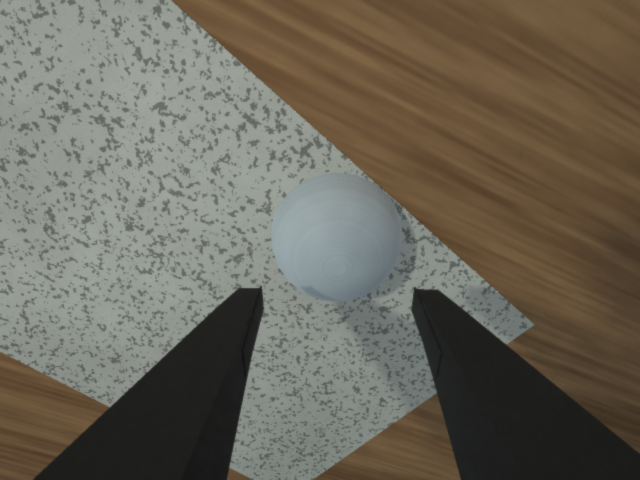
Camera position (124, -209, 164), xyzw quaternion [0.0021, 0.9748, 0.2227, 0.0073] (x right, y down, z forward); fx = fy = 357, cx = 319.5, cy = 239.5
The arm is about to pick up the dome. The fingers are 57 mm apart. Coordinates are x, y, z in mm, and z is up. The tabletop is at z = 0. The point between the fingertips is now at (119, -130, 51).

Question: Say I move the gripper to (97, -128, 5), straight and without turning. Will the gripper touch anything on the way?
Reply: Yes.

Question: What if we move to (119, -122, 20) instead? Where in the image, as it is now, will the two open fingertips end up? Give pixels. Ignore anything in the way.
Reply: (274, 271) and (396, 272)

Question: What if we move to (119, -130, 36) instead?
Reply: (268, 276) and (404, 277)

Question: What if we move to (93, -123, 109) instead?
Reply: (336, 457) and (570, 460)

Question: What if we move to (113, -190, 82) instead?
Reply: (251, 156) and (498, 157)

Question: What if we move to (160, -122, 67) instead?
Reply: (143, 341) and (304, 343)

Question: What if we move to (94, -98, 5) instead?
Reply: (328, 295) and (434, 296)

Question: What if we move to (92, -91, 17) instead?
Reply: (331, 320) and (442, 321)

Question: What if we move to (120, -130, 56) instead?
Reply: (259, 305) and (413, 306)
